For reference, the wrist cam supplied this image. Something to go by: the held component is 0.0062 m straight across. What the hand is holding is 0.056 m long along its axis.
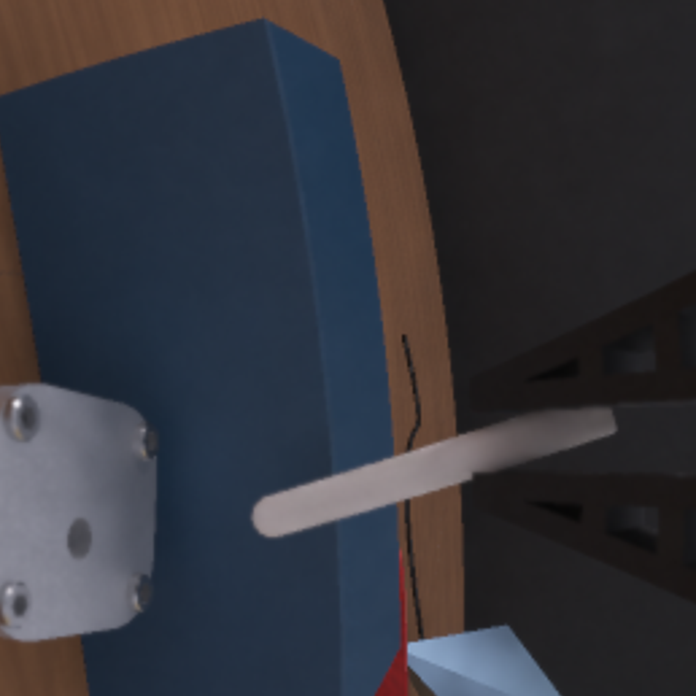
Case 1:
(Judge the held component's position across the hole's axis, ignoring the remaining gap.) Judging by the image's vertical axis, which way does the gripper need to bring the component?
Down
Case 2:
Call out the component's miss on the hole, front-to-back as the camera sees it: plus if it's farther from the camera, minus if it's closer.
+17.2 mm
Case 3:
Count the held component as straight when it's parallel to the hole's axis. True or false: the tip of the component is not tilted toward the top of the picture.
True
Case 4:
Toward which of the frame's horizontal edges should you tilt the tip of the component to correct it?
Toward the top edge
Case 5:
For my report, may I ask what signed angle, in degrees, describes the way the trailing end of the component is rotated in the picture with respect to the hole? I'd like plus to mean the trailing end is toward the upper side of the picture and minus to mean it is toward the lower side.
+16°
